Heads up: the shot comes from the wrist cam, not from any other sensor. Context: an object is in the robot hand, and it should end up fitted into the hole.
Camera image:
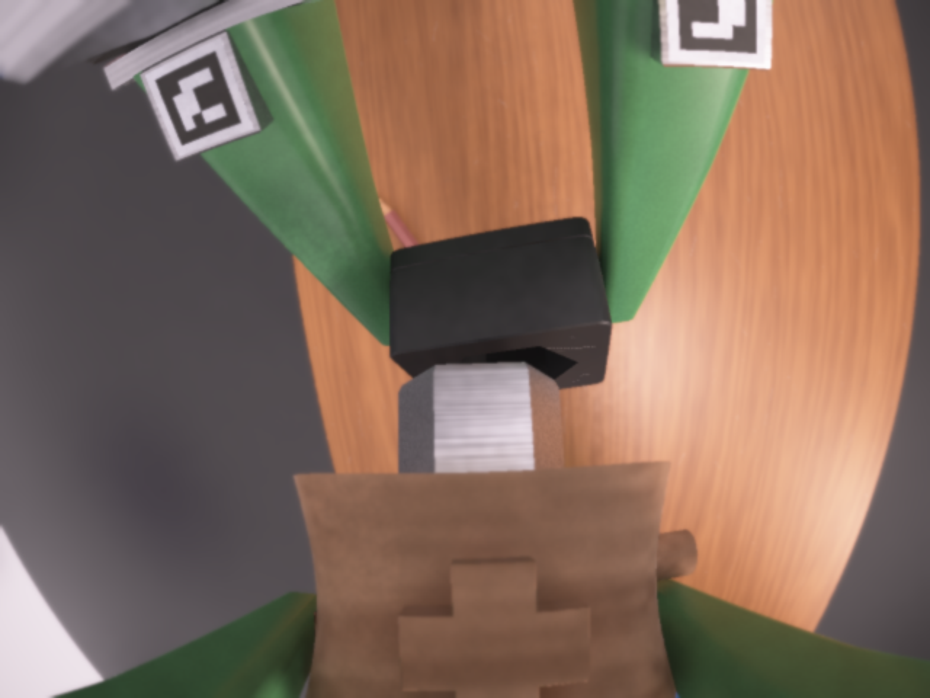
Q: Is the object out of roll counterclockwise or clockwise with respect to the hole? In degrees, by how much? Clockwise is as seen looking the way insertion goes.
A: 13° clockwise
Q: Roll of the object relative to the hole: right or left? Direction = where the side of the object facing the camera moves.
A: Right
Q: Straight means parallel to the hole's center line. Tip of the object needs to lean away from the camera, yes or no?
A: Yes
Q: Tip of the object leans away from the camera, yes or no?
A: No
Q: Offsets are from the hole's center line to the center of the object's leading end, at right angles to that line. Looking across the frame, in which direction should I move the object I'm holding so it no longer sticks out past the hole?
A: To the right.
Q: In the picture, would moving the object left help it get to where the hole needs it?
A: No
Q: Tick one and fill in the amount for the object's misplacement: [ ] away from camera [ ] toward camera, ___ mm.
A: Toward camera, 16 mm
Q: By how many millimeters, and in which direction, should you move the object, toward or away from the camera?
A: 16 mm away from the camera
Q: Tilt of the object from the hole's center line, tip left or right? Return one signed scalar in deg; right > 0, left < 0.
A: 2
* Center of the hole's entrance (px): [511, 371]
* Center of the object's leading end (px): [478, 383]
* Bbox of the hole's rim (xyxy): [447, 347, 574, 391]
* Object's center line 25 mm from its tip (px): [483, 522]
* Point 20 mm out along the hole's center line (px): [519, 463]
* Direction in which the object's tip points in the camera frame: [-0.03, -0.95, 0.32]
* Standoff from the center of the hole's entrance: 7 mm
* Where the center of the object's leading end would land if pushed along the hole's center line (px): [476, 347]
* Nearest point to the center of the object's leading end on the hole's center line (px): [514, 402]
